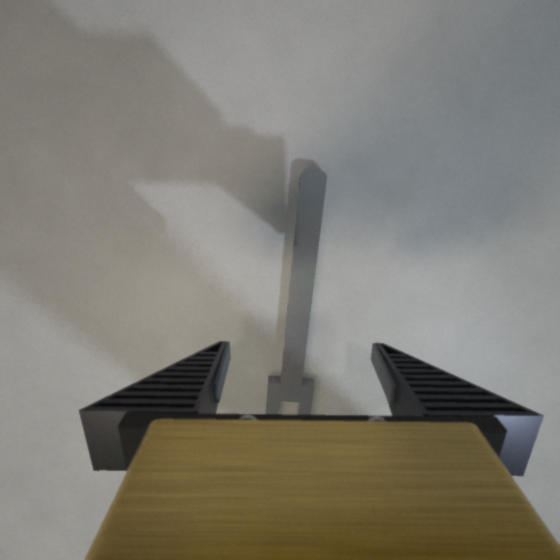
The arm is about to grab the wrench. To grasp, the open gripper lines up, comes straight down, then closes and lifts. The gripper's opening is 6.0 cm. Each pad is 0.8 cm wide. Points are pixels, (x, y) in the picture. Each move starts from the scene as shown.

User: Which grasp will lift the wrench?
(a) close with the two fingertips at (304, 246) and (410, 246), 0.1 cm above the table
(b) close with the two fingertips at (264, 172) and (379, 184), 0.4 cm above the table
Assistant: (b)
